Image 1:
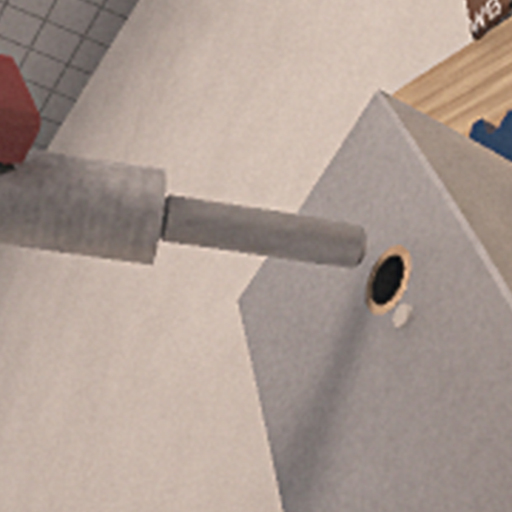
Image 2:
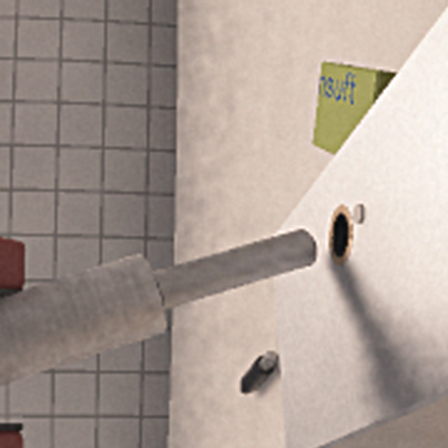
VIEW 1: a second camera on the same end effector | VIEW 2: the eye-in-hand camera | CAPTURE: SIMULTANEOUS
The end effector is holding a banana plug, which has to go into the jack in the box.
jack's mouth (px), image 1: (387, 279)
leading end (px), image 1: (361, 247)
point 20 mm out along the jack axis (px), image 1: (183, 191)
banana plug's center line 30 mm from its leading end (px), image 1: (18, 196)
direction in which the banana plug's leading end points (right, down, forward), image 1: [0.99, 0.14, 0.00]
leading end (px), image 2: (311, 245)
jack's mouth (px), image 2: (340, 235)
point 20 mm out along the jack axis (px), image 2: (147, 223)
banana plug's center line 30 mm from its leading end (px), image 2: (36, 329)
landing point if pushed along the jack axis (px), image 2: (327, 246)
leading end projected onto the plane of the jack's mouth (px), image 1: (378, 254)
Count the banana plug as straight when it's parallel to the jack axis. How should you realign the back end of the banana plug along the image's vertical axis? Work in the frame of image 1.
Tilt it up
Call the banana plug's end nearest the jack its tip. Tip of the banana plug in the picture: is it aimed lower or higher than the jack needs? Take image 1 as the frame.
higher
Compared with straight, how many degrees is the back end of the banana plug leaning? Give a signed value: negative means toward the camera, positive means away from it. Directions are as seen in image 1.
+11.9°
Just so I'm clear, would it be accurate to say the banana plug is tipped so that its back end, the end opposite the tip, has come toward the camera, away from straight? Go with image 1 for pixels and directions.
No
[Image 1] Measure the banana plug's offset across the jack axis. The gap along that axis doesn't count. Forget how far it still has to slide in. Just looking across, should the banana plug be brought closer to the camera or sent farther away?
closer
